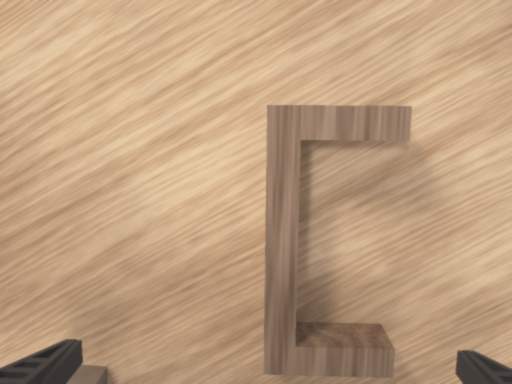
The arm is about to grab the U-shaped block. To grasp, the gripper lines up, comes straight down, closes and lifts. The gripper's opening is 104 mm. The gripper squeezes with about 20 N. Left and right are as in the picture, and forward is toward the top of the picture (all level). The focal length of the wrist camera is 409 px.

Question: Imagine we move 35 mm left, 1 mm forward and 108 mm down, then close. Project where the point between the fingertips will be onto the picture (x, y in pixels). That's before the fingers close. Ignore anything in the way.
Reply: (203, 241)

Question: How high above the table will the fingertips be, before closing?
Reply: 7 mm

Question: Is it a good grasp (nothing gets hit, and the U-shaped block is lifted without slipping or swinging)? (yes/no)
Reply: yes
